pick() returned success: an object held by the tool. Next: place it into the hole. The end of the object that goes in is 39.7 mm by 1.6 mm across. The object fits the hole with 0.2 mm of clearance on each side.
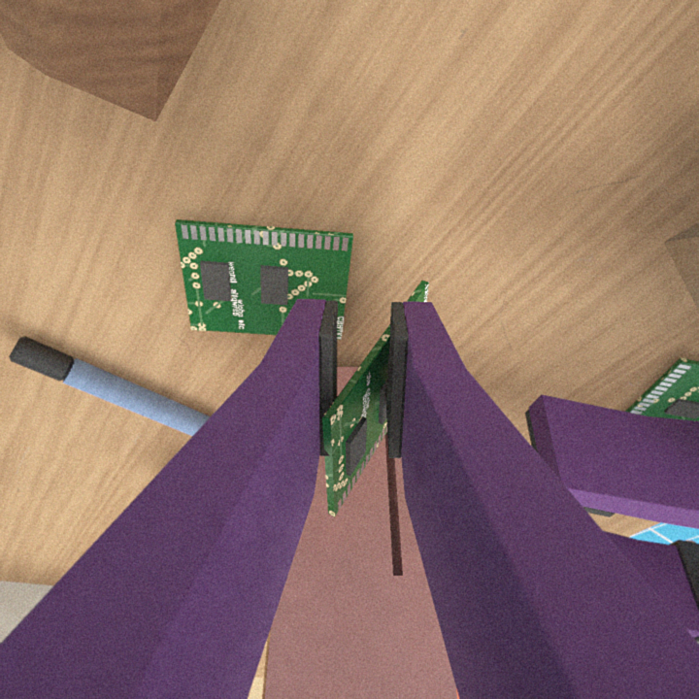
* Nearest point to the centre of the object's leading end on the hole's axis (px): (396,464)
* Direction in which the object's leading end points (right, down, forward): [0.00, 0.69, 0.73]
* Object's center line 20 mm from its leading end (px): (379,388)
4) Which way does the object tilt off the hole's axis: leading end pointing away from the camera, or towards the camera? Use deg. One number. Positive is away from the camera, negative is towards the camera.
0
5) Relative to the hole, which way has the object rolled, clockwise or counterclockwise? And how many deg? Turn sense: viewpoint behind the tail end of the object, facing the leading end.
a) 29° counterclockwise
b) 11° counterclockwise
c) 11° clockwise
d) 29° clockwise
d
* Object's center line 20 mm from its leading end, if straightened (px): (380,387)
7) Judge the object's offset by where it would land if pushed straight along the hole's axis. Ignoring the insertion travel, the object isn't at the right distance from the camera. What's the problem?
It's too far from the camera.
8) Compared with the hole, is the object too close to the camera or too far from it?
Too far
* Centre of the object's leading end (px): (375,444)
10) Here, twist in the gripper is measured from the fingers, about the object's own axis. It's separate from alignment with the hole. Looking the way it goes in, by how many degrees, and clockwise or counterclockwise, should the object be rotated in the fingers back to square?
It should be rotated 27° counterclockwise back to square.
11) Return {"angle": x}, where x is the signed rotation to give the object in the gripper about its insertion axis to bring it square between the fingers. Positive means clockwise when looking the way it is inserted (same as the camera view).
{"angle": -27}
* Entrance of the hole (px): (392,489)
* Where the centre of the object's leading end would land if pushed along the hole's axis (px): (373,470)
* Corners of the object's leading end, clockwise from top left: (409,384), (414,386), (335,517), (328,513)
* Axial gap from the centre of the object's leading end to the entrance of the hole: 11 mm
